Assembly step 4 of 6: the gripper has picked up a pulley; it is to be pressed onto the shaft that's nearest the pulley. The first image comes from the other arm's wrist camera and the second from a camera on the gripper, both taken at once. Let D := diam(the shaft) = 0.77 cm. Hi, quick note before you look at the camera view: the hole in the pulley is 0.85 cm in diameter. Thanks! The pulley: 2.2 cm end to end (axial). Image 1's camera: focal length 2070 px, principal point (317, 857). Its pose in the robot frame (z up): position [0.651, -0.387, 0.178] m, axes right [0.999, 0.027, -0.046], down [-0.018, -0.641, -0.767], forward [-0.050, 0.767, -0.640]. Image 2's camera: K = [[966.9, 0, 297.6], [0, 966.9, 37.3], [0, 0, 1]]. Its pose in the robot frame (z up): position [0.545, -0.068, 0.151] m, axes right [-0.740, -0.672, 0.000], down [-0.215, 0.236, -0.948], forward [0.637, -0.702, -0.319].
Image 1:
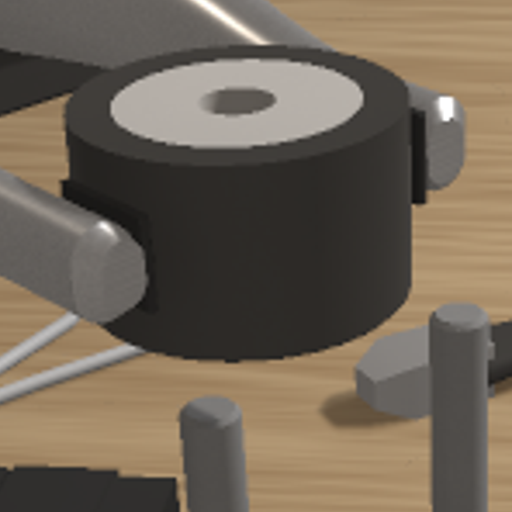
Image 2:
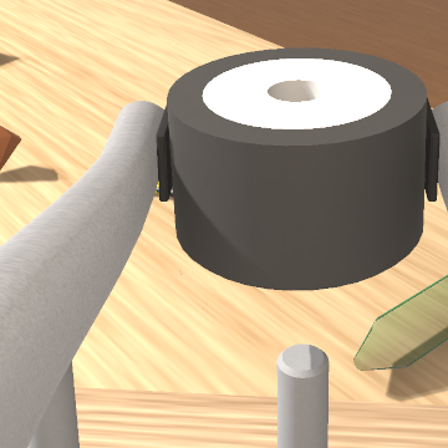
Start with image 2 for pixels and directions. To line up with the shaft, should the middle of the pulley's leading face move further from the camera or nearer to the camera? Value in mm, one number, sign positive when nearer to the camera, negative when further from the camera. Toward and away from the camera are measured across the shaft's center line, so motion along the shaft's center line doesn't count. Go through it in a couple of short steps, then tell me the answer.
Image 2: bottom at (299, 223), shaft at (303, 356)
Image 1: bottom at (247, 293), shaft at (209, 407)
Let g be the gap along the axis, d the offset away from image 2's camera, and s the offset to the right in image 2
s ≈ -0.5 mm
In image 2 it looks 19.1 mm out along the axis: 0.8 g + 0.6 d = 19.1
In image 1 it looks 12.4 mm out along the axis: 0.89 g - 0.37 d - 0.27 s = 12.4
Solving: g = 17.4 mm, d = 8.7 mm
So: +8.7
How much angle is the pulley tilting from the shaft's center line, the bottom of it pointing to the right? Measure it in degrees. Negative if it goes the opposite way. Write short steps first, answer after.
Bottom at (299, 223)
20 mm back along its center line: (297, 101)
If it were straight, that would be at (299, 101)
The difference has a component of 2.6 px to the left
At about 6.9 px/mm, that's 2.6 / 6.9 = 0.4 mm
Its rear end leans asin(0.4 / 20) = 1° that way, so its bottom points to the right
So: +1
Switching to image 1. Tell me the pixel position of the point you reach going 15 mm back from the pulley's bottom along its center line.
(240, 163)
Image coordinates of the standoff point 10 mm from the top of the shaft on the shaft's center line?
(202, 331)
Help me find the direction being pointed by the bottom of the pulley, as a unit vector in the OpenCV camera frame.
[0.03, 0.78, 0.63]
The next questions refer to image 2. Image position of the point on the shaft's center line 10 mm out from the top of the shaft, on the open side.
(303, 298)
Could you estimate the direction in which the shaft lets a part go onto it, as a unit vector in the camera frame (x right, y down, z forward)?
[0.00, 0.95, 0.32]
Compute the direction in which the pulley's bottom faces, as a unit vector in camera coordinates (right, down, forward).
[0.02, 0.95, 0.32]
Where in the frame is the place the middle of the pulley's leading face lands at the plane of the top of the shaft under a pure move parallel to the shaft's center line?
(299, 322)
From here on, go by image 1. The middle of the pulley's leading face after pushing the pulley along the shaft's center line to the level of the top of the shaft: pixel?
(257, 430)
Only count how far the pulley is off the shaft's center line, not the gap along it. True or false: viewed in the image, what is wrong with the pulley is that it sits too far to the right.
True
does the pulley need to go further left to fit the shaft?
yes
